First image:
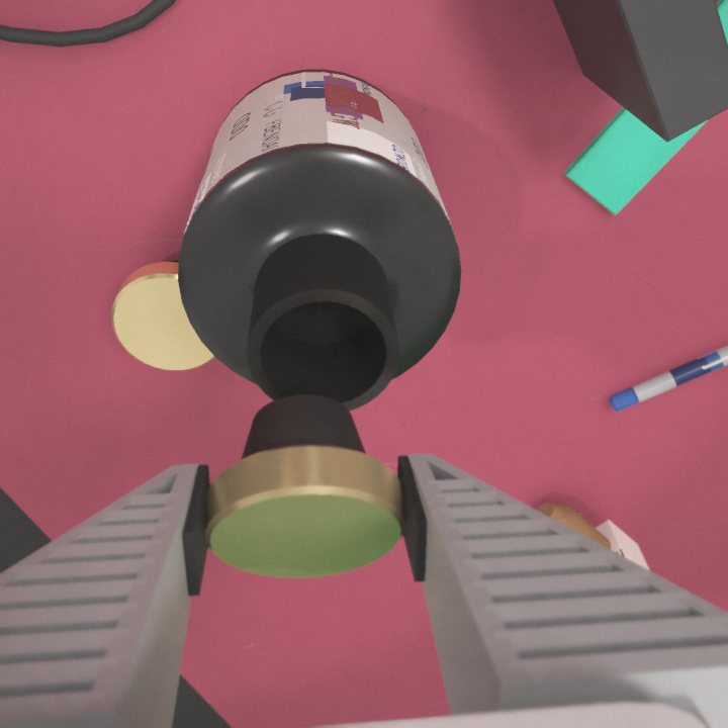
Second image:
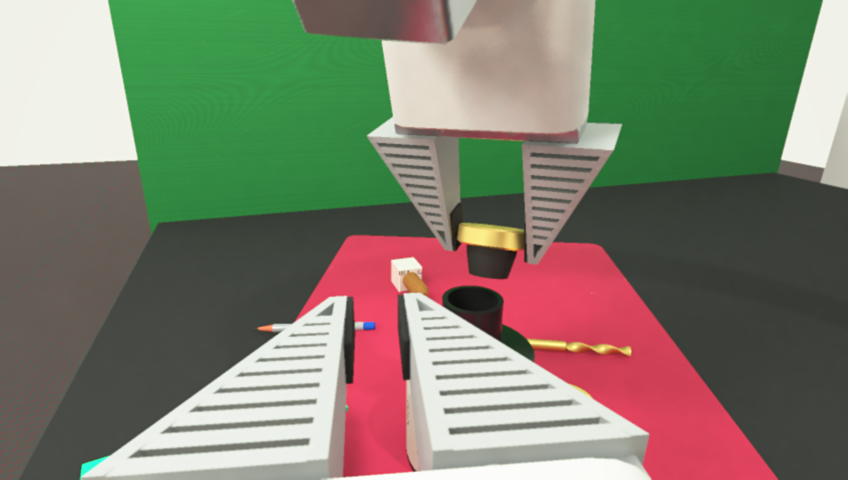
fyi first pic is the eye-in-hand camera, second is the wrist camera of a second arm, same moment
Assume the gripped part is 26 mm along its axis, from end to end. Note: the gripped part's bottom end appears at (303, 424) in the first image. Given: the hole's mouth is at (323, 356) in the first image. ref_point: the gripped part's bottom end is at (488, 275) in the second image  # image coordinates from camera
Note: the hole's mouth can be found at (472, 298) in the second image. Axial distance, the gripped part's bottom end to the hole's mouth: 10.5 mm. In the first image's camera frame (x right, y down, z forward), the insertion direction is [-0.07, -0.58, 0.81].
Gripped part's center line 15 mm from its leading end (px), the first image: (305, 487)
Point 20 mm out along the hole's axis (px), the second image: (474, 264)
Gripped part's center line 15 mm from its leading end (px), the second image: (491, 247)
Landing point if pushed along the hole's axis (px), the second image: (487, 292)
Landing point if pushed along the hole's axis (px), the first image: (303, 393)
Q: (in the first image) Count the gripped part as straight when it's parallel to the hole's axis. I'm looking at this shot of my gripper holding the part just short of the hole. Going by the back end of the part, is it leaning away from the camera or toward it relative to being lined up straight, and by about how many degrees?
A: Away from the camera, 16°
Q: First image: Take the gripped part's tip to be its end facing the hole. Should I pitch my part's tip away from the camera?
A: Yes.
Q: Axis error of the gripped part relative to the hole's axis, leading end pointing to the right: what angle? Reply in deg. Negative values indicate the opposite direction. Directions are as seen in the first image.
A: -2
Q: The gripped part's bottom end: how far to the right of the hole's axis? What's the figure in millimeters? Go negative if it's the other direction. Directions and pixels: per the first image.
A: -5
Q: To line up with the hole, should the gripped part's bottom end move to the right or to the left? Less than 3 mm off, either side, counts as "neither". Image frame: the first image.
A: Right
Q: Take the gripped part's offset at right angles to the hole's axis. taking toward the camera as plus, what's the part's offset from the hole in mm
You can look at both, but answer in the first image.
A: -10 mm
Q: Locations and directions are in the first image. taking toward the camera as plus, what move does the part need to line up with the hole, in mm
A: +10 mm
